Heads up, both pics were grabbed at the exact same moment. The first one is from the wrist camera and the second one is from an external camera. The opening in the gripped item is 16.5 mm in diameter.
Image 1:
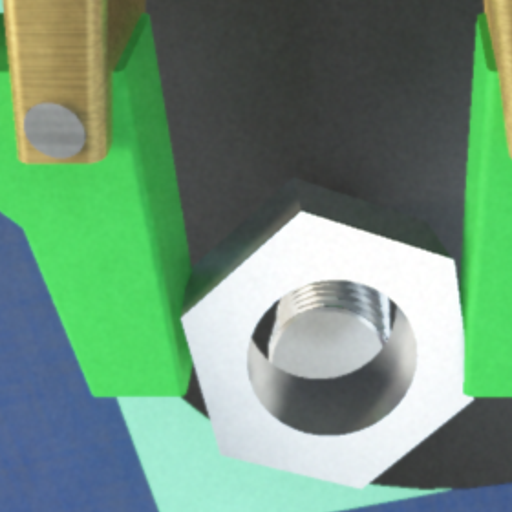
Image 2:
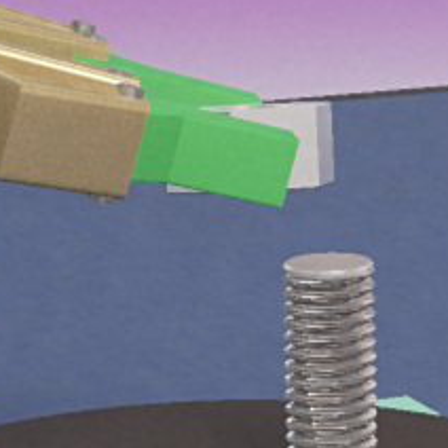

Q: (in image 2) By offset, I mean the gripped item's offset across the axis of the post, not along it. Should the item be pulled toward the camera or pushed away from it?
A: pushed
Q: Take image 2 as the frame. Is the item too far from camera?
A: No
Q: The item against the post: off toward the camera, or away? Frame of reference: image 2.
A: toward the camera
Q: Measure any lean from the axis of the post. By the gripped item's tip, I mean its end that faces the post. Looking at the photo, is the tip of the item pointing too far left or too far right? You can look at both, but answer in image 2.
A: It's pointing too far right.
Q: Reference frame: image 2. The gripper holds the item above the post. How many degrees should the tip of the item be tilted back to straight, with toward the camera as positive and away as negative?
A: -7.3°
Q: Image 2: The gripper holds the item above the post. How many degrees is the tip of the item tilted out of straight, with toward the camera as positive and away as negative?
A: +7.3°
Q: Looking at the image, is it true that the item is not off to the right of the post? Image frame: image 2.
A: Yes
